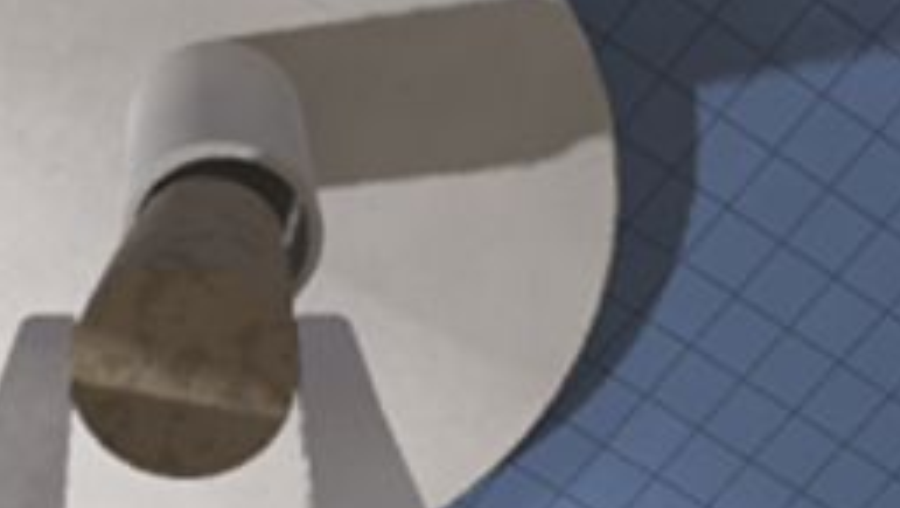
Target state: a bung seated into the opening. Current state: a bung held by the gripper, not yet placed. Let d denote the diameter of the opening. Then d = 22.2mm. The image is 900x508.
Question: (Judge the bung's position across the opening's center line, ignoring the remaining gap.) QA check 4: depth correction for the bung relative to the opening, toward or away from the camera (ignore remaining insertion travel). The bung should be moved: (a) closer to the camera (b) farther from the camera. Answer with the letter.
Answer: a
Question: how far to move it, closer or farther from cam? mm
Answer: closer, 0.7 mm
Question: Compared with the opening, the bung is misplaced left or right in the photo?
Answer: Left
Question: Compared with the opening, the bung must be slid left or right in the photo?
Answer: Right
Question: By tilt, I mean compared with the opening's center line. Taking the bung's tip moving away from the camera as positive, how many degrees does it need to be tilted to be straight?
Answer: -8°
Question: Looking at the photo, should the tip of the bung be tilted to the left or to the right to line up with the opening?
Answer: To the left.
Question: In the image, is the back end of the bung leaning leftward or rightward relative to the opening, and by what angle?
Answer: Leftward, 4°
